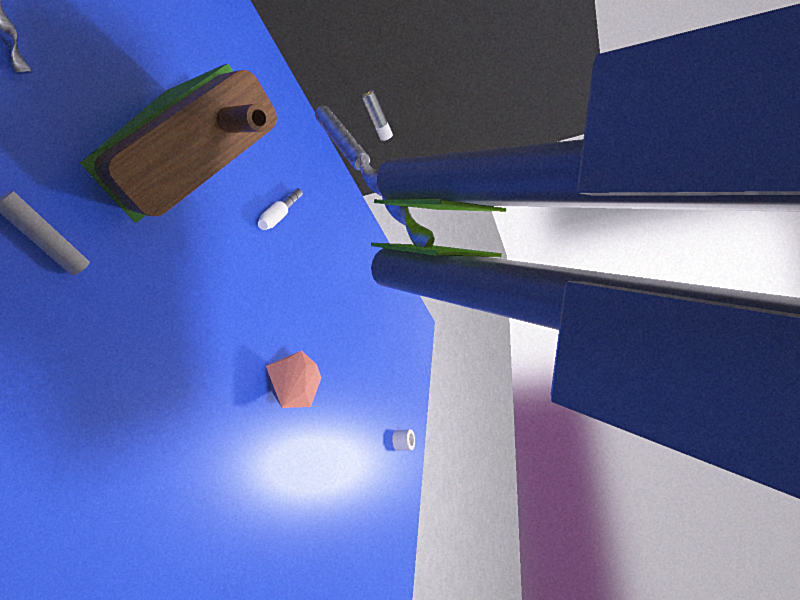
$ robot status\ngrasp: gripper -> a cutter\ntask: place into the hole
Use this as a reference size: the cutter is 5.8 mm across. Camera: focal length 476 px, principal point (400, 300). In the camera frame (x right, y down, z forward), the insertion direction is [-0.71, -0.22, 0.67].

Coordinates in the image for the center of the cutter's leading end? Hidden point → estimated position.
(322, 113)
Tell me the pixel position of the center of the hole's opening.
(259, 117)
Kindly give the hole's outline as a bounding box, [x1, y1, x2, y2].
[251, 109, 266, 126]
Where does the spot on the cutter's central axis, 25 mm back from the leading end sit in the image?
(350, 147)
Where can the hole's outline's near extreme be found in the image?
(251, 118)
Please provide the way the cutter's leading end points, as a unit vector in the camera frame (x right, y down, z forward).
[-0.45, -0.67, 0.58]
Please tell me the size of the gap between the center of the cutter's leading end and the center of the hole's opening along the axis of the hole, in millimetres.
43
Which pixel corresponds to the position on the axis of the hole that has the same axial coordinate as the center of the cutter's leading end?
(322, 113)
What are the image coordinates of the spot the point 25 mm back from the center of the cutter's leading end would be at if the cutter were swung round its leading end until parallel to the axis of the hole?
(369, 109)
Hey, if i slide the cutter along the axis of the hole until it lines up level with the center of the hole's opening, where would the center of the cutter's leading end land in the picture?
(259, 117)
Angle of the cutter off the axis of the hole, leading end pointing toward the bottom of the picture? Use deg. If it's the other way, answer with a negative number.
-26
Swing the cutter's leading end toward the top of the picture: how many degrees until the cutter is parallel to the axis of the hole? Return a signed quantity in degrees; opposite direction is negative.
-26
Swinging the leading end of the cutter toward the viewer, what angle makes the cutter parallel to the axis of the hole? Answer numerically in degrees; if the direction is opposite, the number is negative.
17
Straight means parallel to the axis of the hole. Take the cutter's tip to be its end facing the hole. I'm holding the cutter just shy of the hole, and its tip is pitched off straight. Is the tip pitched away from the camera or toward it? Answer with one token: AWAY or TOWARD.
AWAY
